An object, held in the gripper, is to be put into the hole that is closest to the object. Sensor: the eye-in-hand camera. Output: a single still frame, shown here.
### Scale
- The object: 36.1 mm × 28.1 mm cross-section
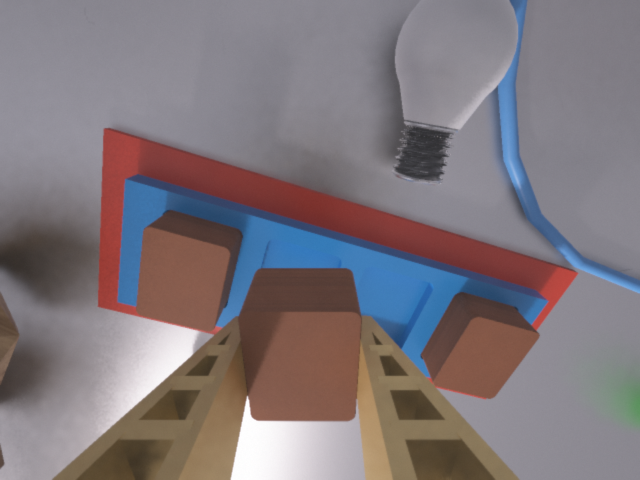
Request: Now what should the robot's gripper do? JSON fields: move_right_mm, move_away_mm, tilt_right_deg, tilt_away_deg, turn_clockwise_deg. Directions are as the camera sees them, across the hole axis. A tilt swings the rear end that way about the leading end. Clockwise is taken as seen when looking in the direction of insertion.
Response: {"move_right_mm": -5.0, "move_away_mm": 8.0, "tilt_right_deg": 0, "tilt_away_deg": 0, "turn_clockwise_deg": 17}
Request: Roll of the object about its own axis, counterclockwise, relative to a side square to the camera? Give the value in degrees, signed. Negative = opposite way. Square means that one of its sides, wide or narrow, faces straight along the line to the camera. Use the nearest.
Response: 4
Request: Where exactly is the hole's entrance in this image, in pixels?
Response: [293, 288]
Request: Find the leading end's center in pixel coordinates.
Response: [305, 319]
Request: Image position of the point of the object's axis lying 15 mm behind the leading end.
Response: [302, 355]
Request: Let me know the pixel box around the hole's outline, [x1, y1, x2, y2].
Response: [247, 237, 344, 333]
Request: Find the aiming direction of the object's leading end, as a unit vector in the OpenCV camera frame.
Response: [0.00, -0.41, 0.91]
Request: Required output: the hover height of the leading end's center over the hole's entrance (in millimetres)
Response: 29.7
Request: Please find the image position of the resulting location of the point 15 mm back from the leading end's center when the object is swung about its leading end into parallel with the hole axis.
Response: [302, 355]
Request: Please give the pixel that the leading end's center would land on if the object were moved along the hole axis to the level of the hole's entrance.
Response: [308, 272]
